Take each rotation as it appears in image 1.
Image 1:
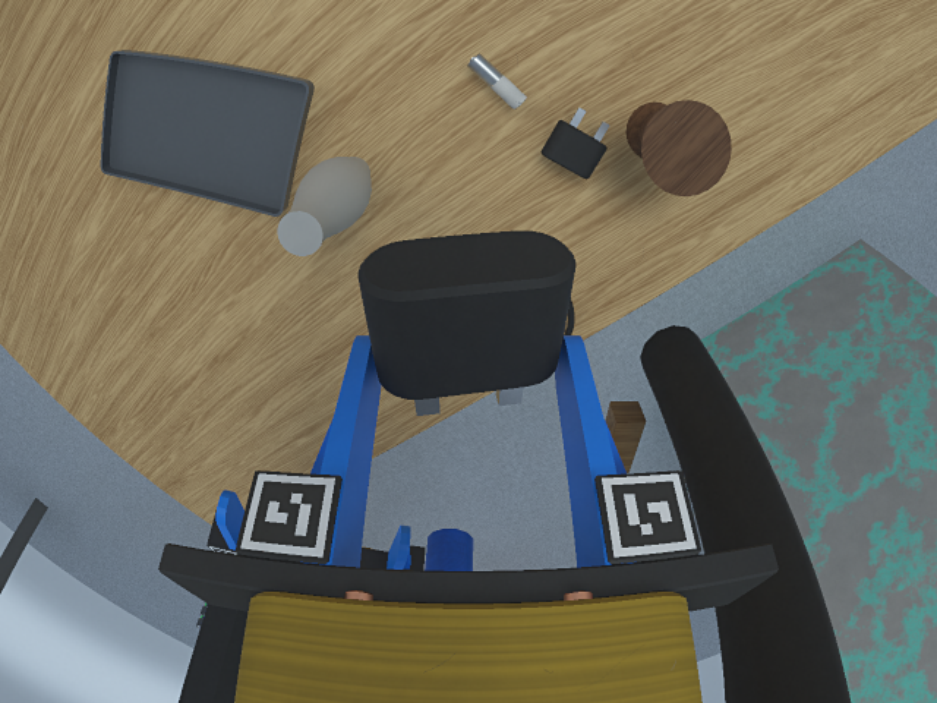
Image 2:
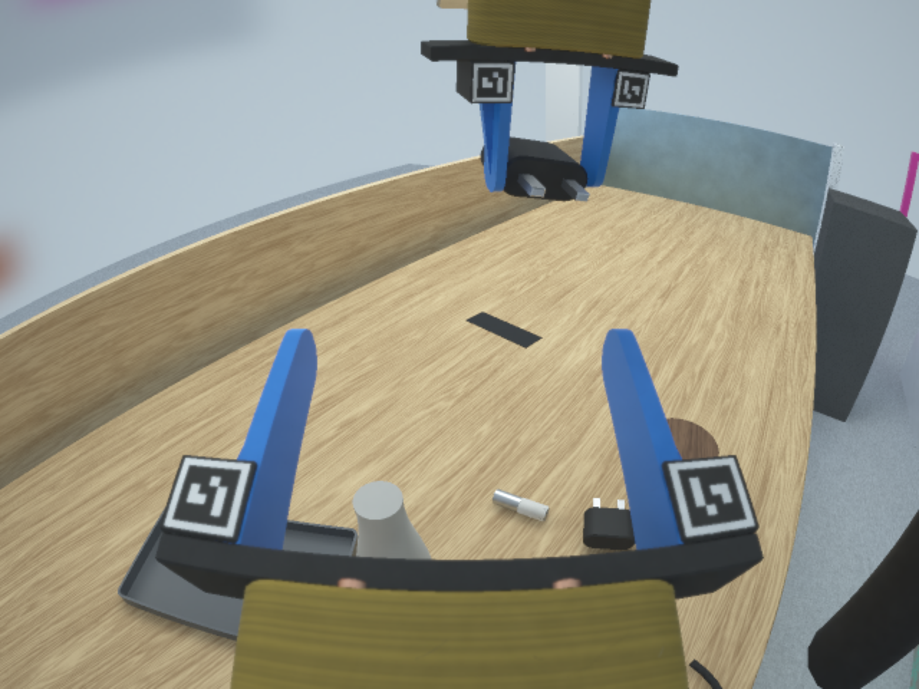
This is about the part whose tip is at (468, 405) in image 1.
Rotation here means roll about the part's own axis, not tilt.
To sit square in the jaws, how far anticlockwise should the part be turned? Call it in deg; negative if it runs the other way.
-9
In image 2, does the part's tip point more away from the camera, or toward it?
toward
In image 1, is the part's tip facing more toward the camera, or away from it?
away
